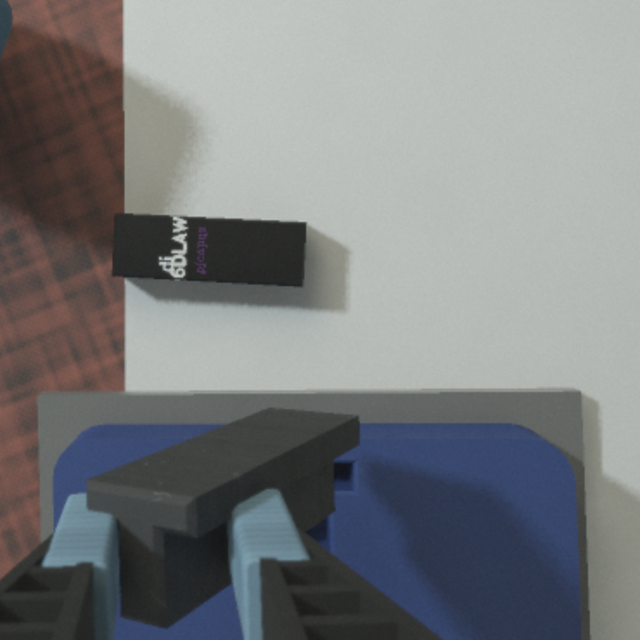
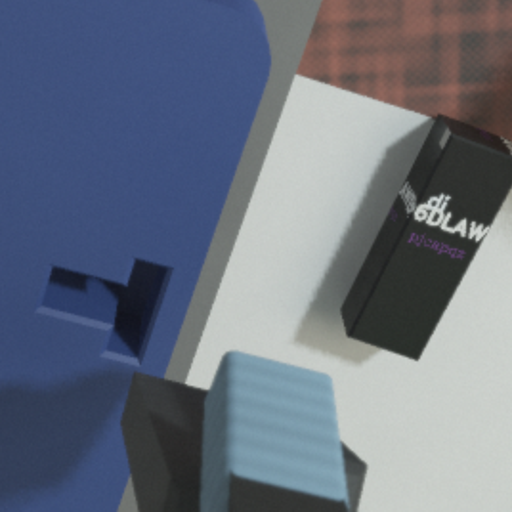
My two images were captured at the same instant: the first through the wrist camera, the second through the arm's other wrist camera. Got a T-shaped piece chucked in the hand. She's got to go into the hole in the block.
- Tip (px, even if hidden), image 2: (185, 409)
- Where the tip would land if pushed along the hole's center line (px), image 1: (310, 434)
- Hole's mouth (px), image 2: (99, 303)
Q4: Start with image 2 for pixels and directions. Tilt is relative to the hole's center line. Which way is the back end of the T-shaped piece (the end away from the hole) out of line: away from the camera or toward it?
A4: Toward it
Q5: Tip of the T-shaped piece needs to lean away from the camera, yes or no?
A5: No
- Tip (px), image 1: (316, 458)
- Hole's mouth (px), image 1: (310, 508)
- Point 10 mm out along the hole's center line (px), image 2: (94, 331)
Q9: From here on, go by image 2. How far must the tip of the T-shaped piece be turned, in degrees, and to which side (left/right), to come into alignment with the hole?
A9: 5 degrees, right
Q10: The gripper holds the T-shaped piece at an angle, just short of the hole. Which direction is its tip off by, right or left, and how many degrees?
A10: Left, 5 degrees
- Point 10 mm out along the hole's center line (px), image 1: (312, 520)
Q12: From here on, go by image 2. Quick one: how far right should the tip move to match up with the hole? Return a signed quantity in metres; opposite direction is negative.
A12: -0.0182
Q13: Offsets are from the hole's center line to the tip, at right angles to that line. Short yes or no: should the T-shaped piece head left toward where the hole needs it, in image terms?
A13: Yes
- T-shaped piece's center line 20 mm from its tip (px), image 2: (198, 436)
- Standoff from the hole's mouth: 0.0254 m
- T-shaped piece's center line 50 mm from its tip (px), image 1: (203, 521)
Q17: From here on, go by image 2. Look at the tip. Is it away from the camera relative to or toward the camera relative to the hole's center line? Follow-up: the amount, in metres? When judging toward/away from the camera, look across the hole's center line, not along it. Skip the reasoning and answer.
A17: Away, 0.0041 m
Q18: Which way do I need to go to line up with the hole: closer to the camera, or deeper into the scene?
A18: Closer to the camera.
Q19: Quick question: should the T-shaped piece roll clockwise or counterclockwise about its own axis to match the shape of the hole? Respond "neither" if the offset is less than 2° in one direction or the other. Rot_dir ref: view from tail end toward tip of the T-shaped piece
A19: neither
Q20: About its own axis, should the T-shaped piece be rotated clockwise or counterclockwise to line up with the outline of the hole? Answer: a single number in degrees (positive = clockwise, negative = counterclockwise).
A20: 0
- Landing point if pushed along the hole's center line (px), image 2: (187, 328)
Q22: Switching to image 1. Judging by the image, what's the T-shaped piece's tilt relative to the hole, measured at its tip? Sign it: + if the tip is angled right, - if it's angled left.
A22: 27°
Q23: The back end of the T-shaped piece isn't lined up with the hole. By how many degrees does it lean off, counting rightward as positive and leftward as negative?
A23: -27°
